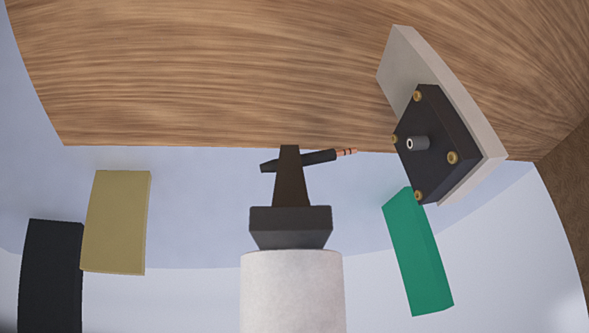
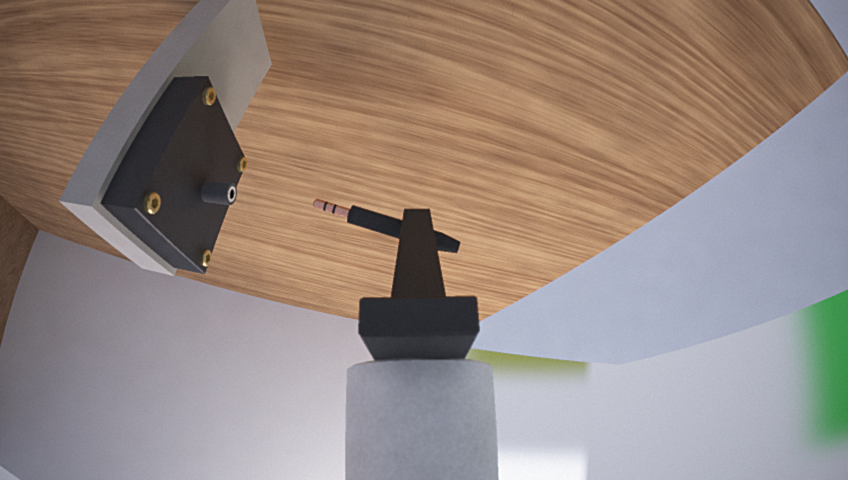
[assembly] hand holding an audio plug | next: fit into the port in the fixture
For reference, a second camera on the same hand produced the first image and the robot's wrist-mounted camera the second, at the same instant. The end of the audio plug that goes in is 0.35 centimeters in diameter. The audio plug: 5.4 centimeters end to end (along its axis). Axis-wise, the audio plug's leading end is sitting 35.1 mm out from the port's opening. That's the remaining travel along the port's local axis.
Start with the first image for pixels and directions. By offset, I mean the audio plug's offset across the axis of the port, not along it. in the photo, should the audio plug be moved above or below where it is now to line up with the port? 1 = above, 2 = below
1
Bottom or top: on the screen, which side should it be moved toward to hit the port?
top
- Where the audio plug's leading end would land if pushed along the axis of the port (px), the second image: (230, 192)
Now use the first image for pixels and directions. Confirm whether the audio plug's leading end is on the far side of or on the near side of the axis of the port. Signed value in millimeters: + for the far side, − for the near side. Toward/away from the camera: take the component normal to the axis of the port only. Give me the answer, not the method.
1.1
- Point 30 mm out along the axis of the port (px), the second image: (302, 202)
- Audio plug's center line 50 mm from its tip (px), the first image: (268, 167)
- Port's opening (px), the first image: (409, 143)
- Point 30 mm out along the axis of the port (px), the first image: (365, 147)
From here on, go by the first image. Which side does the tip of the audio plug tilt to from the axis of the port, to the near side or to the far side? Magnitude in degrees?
Far side, 8°
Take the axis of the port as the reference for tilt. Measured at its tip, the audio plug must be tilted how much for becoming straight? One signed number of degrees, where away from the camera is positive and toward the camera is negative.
-8°
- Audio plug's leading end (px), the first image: (356, 150)
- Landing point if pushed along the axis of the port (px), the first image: (408, 145)
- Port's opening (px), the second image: (231, 194)
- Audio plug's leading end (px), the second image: (314, 202)
